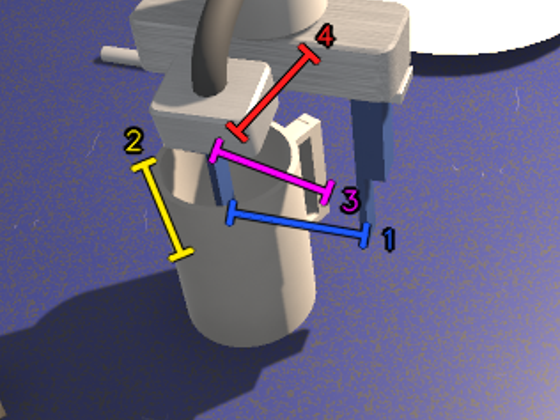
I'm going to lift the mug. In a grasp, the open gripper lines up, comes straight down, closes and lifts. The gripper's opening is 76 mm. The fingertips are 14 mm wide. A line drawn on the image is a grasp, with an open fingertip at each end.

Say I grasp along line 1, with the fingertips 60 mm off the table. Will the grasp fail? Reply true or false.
false
